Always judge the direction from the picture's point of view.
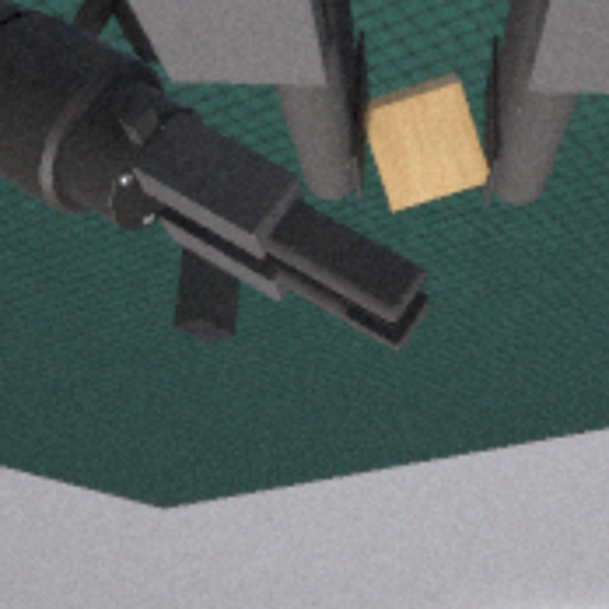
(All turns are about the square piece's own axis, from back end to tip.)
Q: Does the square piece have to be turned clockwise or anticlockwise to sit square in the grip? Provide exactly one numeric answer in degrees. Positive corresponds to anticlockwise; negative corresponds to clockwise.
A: -19
